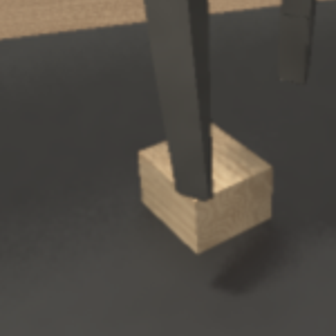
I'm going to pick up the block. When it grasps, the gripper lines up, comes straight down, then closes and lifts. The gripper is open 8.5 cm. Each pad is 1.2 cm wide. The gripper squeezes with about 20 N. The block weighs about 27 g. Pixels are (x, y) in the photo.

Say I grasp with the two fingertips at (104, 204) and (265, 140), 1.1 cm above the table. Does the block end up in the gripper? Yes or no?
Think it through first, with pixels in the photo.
Way in: clear.
The fingers overlap it by 1.6 cm from their tips.
Width at the pads: 3.8 cm
Once gripped, the pads press on it head-on.
Weight: about 27 g
Center of mass: (205, 185), 1.8 cm horizontally from the middle of where it's gripped
The pads can hold that.
Answer: Yes
